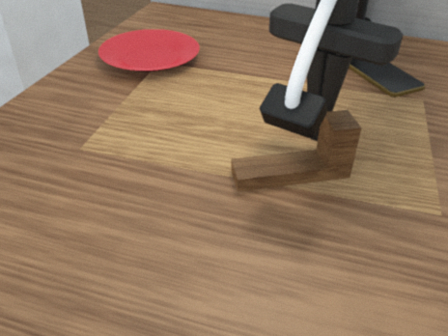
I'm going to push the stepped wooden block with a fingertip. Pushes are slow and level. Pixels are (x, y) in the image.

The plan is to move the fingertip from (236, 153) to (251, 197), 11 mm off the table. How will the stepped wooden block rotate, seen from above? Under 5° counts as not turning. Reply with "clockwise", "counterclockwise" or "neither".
counterclockwise
